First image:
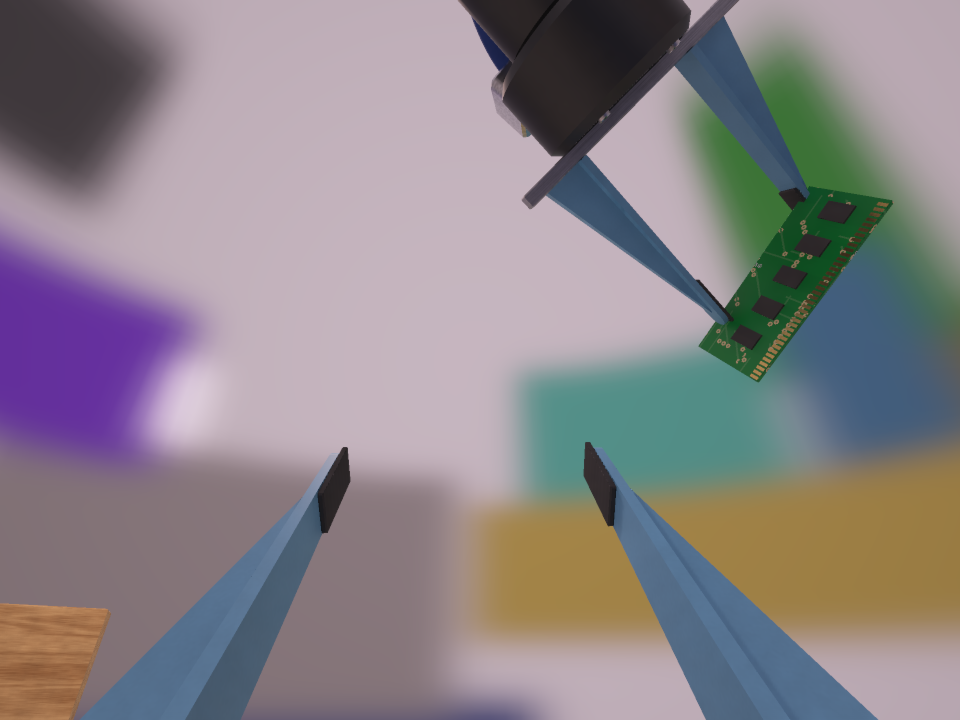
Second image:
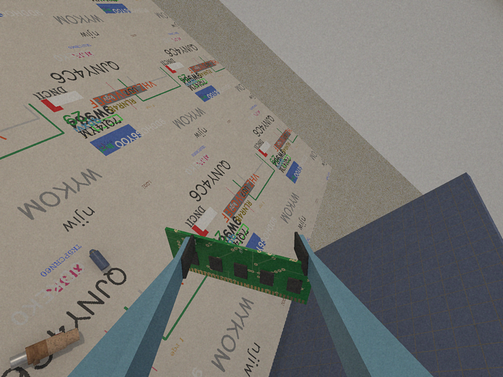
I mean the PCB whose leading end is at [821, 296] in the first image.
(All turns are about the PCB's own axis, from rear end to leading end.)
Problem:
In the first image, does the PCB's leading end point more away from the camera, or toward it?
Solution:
Toward

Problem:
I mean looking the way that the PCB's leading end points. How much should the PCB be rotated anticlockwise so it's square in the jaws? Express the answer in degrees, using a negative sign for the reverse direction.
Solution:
19.0

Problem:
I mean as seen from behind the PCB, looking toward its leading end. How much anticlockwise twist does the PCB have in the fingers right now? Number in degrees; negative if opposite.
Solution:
-19.0

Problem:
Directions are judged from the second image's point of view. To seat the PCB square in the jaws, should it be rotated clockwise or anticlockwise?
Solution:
Anticlockwise
